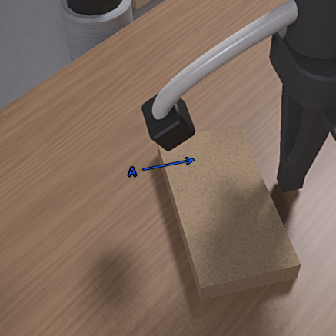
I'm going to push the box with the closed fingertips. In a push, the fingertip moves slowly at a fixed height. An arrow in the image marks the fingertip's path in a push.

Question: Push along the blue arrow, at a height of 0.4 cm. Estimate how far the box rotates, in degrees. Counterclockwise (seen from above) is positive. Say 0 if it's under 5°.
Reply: -20
